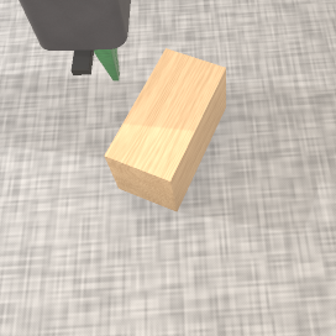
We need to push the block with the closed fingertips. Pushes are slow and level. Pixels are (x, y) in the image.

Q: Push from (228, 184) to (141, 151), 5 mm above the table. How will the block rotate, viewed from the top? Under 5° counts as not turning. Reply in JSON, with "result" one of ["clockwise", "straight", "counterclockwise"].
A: {"result": "clockwise"}

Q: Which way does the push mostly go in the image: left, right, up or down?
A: left
